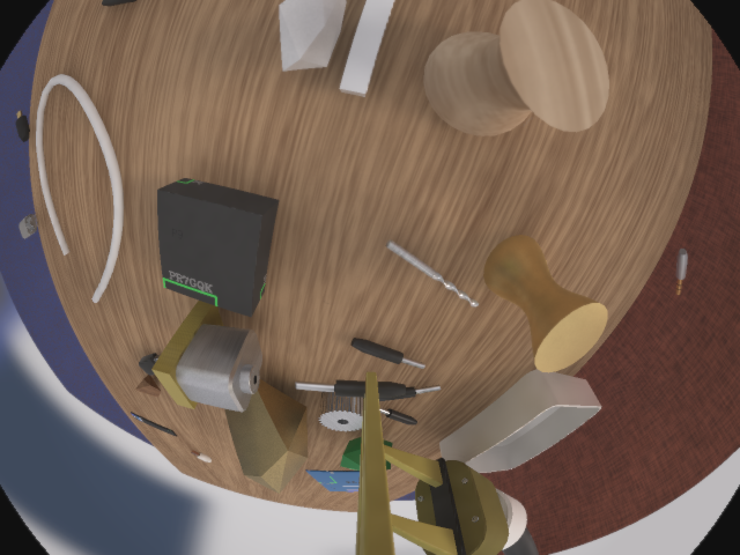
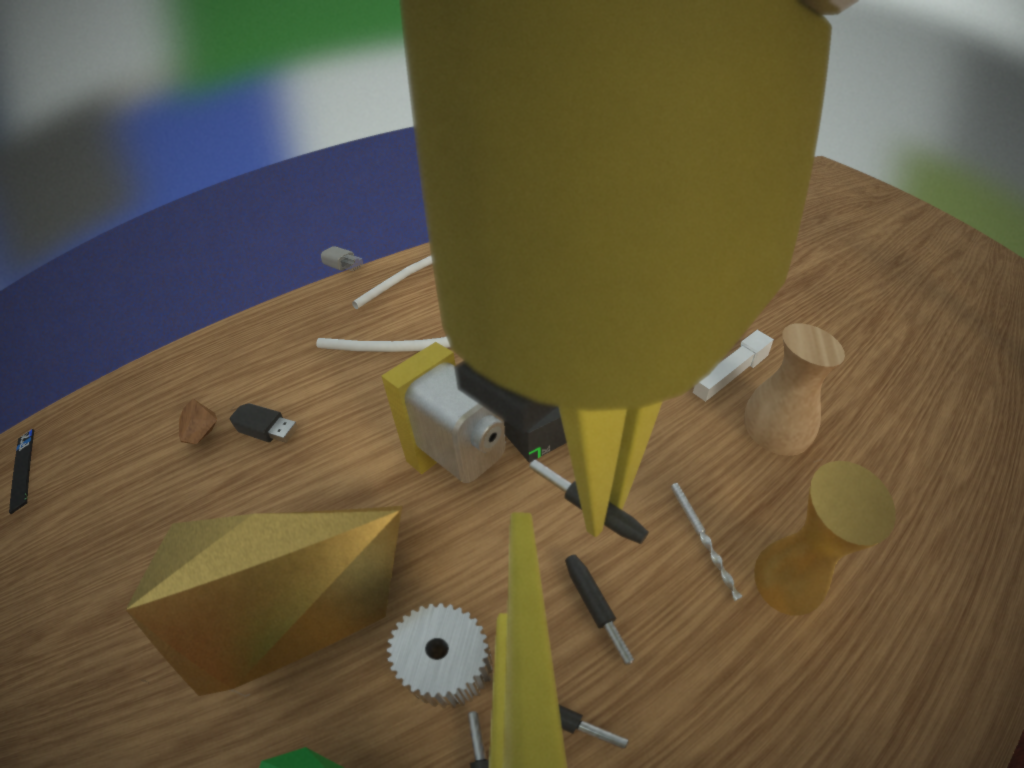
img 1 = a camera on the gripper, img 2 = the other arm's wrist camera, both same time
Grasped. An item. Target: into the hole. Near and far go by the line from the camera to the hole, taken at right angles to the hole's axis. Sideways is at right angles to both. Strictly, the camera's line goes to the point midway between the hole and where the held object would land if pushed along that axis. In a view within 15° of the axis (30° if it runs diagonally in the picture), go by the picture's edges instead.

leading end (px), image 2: (532, 463)

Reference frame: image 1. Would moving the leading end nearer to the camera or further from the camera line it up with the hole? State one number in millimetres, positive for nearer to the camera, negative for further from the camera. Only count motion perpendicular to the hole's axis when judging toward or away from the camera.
-0.1

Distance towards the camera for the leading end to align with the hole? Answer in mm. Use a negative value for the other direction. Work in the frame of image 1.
-0.1
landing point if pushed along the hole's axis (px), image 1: (255, 379)
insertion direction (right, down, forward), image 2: [-0.73, -0.43, 0.53]
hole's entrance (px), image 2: (492, 437)
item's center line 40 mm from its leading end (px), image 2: (623, 524)
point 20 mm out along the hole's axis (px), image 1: (296, 385)
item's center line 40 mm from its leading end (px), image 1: (385, 389)
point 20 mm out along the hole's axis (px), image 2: (532, 464)
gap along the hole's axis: 19.7 mm
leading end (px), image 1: (295, 384)
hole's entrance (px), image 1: (255, 379)
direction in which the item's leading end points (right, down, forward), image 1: [-1.00, -0.05, -0.05]

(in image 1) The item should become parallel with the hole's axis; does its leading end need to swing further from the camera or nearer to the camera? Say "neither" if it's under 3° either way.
neither
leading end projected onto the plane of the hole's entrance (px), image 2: (492, 437)
